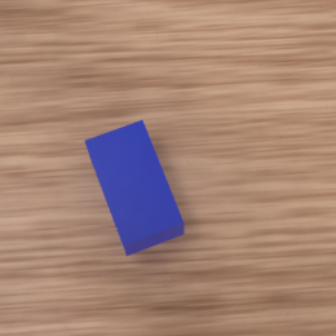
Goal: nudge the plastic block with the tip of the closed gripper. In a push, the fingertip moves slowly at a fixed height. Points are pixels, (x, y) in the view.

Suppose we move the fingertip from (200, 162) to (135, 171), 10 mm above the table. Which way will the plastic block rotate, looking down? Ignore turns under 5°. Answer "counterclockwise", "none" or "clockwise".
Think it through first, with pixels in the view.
In the view, it goes mostly left.
The center of mass is at (134, 187).
The push's line passes above the center of mass.
Pushing left, above the center of mass, turns it counterclockwise.
Answer: counterclockwise
